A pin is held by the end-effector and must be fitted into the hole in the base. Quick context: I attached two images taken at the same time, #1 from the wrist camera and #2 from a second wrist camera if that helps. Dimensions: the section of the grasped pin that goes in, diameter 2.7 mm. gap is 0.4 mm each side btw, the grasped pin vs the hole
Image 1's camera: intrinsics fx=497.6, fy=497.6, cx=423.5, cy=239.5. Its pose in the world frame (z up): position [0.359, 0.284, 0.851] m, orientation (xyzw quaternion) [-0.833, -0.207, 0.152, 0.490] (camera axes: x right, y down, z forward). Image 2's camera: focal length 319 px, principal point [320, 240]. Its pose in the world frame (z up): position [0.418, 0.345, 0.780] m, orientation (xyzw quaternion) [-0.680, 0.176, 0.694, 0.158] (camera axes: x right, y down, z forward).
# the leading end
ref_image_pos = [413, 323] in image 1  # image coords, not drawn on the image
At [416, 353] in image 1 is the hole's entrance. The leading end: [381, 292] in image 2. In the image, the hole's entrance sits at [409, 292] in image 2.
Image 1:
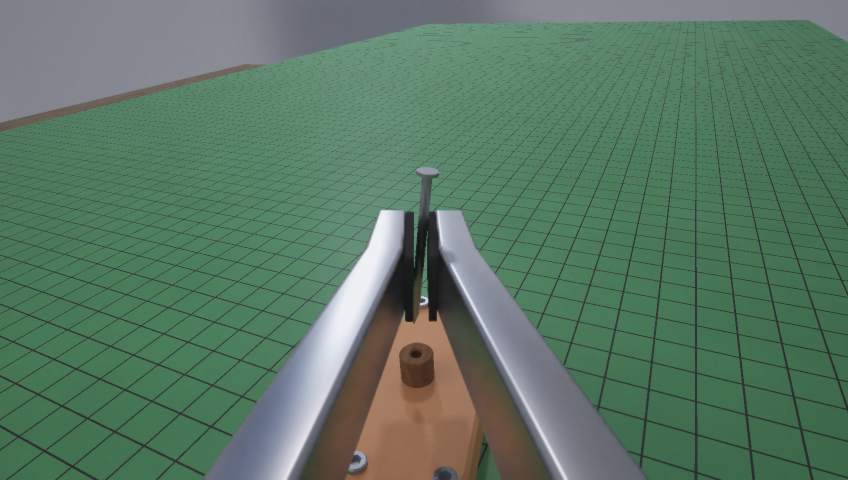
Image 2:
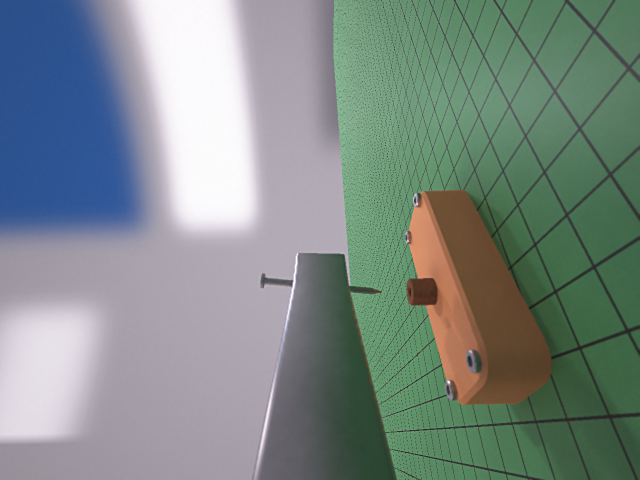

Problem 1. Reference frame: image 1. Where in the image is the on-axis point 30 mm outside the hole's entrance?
[410, 271]
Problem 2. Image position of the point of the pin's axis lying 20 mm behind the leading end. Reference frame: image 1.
[419, 266]
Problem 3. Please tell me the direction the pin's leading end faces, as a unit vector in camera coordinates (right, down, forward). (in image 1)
[-0.08, 0.89, 0.44]
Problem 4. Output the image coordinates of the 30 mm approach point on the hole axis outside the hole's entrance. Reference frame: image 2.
[335, 294]
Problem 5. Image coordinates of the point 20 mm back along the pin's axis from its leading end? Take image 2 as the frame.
[332, 287]
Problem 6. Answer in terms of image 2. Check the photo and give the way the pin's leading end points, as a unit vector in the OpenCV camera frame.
[0.99, 0.10, 0.03]
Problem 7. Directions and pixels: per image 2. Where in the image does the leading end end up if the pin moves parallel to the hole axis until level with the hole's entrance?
[409, 291]
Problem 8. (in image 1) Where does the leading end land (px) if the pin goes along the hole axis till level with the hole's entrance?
[416, 352]
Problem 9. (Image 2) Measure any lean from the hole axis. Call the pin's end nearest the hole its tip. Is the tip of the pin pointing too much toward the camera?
No
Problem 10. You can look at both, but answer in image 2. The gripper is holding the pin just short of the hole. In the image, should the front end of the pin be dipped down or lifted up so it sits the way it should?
up
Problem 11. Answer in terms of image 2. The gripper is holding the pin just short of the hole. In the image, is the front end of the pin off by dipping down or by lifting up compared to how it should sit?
down
